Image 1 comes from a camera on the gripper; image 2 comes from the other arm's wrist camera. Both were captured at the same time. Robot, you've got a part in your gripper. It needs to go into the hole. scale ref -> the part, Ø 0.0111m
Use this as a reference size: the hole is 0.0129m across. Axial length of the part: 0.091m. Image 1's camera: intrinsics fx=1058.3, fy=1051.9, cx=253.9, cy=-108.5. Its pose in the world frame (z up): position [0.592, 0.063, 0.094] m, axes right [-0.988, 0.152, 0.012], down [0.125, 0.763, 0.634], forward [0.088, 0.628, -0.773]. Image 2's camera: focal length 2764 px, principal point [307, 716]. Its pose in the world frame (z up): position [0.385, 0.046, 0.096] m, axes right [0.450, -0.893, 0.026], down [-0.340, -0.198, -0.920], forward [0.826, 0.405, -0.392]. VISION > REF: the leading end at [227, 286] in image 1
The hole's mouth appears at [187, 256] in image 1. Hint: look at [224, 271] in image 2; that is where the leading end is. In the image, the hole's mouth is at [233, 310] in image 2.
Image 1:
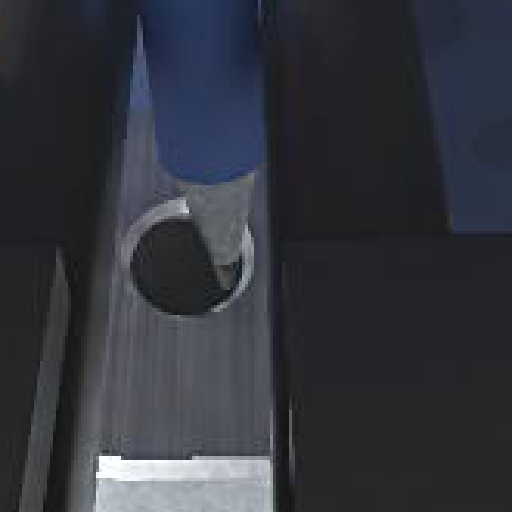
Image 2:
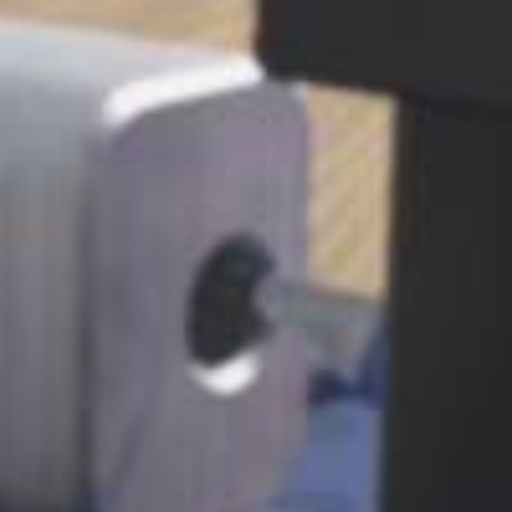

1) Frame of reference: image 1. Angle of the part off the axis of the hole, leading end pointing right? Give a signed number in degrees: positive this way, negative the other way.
2
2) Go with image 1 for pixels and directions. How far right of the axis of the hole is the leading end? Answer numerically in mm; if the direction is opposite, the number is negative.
4.2
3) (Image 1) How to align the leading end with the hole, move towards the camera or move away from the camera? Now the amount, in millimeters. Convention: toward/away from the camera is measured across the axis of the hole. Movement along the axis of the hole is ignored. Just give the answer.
away, 5.5 mm
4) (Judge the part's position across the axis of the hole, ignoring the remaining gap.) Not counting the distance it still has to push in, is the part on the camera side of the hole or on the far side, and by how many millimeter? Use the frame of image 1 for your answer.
On the camera side, 5.5 mm.
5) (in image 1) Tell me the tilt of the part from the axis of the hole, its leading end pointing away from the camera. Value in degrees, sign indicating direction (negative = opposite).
-14
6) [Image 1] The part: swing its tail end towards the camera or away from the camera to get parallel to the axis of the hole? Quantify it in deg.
towards, 14°
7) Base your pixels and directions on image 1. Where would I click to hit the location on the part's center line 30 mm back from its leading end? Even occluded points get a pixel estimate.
[203, 53]
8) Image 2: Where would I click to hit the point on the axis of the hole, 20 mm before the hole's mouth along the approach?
[407, 347]
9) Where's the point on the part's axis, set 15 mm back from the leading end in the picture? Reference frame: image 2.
[356, 334]
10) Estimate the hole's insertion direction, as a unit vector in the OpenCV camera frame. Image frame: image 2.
[-0.82, -0.24, 0.52]
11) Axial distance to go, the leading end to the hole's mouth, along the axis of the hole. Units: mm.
2.3 mm
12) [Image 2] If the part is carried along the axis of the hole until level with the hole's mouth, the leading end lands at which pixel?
[204, 267]
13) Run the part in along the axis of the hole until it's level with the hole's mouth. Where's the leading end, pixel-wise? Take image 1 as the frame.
[228, 297]
